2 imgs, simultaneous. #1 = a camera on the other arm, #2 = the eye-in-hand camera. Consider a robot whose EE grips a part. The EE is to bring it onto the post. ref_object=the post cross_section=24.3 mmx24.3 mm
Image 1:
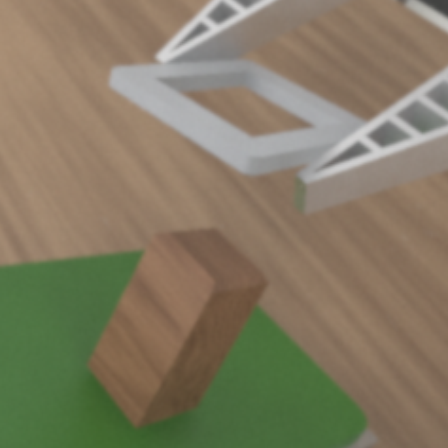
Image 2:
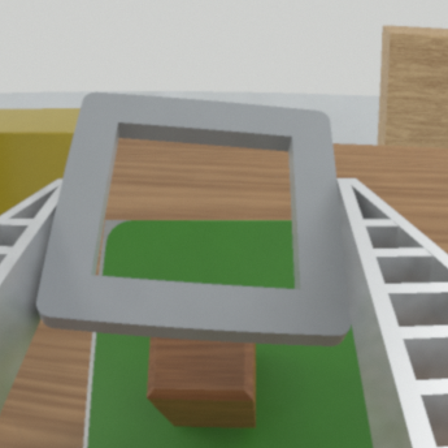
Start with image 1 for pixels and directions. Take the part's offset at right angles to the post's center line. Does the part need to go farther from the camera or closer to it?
Farther from the camera, by 9 mm.
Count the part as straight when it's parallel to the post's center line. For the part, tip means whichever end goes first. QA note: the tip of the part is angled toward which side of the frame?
Right
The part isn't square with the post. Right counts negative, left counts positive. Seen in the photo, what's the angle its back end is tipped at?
11.6°
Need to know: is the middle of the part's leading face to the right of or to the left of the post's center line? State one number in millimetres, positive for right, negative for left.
-10
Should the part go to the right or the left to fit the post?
It should go to the right.
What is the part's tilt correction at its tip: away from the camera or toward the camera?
The tip needs 3.3° toward the camera.
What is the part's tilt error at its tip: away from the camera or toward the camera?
The tip is off by 3.3° away from the camera.
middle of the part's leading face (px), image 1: (245, 117)
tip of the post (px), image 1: (215, 252)
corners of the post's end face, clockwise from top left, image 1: (167, 232), (216, 227), (263, 273), (214, 281)
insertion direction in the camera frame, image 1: [-0.44, 0.84, 0.31]
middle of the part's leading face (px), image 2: (199, 213)
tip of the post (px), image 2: (200, 346)
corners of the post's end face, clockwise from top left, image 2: (159, 304), (245, 304), (244, 390), (154, 388)
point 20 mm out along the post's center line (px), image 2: (191, 320)
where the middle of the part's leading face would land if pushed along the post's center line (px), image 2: (215, 292)
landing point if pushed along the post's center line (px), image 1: (175, 249)
